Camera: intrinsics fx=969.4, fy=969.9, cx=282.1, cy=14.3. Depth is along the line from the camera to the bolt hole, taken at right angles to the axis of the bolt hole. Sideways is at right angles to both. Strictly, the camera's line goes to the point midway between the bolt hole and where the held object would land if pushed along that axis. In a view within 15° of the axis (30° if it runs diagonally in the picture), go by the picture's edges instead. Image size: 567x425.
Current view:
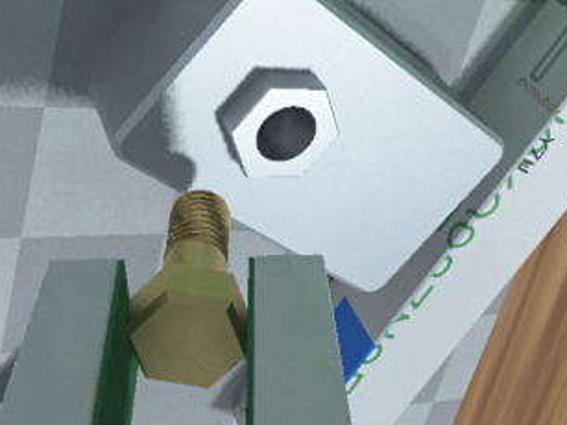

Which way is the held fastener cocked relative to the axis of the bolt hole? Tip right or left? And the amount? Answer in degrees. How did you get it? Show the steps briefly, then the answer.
Tip at x=200, y=213
30 mm back along its center line: x=187, y=341
If it were straight, that would be at x=263, y=344
The difference has a component of 63.5 px left
At about 7.41 px/mm, that's 63.5 / 7.41 = 8.6 mm
Its rear end leans asin(8.6 / 30) = 17° that way, so its tip points right
Final answer: Right, 17°
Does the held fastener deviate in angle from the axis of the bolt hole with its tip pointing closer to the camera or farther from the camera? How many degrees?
Farther, 13°
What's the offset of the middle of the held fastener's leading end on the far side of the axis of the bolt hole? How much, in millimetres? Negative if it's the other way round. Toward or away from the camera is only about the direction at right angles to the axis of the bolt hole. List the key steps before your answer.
Tip at x=200, y=213, bolt hole at x=286, y=134
Gap along the axis ≈ 2.8 mm
Pushed straight in, it lands at x=195, y=203
Its miss has a component of 13.1 px farther from the camera
Scale that way ≈ 4.58 px/mm
Offset = 13.1 / 4.58 = 2.9 mm
Final answer: +2.9
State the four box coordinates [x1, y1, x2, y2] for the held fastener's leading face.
[171, 188, 229, 237]
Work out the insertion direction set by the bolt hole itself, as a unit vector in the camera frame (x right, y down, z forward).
[-0.36, -0.44, 0.82]
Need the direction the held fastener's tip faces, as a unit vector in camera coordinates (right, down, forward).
[-0.02, -0.39, 0.92]
